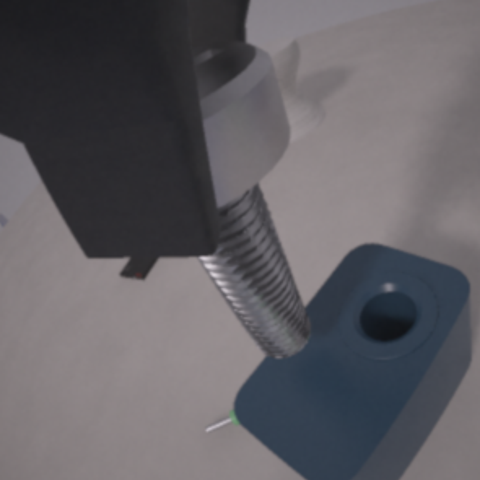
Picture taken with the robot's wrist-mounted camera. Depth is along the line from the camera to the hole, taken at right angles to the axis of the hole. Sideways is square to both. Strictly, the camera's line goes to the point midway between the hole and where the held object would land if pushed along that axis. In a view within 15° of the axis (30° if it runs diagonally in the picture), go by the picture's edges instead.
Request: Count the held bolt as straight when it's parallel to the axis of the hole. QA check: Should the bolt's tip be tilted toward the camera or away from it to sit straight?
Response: The tip should be tilted 8° toward the camera.

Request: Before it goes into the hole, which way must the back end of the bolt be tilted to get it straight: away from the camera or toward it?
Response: The back end must be tilted 8° away from the camera.

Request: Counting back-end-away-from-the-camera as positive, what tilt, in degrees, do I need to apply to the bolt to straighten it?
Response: 8 degrees

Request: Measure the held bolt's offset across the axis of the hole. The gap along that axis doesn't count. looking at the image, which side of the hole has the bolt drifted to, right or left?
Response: left

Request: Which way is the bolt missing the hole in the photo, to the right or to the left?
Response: It's missing it to the left.

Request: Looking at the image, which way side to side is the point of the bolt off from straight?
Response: Left
